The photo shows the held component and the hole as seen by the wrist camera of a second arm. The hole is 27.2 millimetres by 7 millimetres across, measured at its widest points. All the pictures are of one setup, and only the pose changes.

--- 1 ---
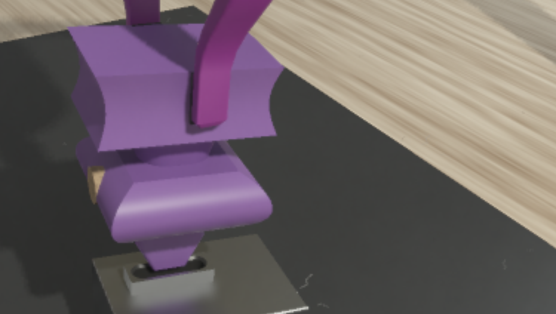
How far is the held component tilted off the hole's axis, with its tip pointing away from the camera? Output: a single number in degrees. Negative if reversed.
0
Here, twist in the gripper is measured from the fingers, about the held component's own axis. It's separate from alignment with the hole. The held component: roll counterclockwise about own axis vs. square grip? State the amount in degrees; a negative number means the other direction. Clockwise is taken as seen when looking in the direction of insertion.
-10
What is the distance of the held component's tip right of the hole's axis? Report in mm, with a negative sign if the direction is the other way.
-0.3
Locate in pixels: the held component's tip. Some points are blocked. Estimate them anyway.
(168, 265)
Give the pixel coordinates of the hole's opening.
(169, 266)
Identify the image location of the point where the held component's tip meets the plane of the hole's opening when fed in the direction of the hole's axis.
(168, 266)
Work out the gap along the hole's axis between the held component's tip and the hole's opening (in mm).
0.2 mm

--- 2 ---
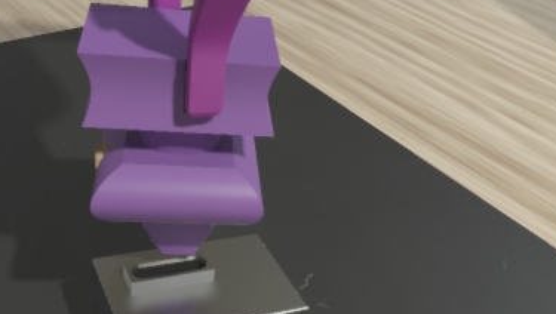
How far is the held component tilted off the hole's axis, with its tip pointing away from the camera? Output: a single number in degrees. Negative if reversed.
2
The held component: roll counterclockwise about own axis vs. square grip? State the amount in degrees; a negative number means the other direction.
-16
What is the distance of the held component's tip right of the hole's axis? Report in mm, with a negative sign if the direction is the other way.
2.8
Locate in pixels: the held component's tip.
(177, 252)
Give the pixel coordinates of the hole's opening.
(169, 266)
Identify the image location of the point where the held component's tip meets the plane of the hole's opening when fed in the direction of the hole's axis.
(177, 263)
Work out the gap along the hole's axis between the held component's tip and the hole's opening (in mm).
5.3 mm
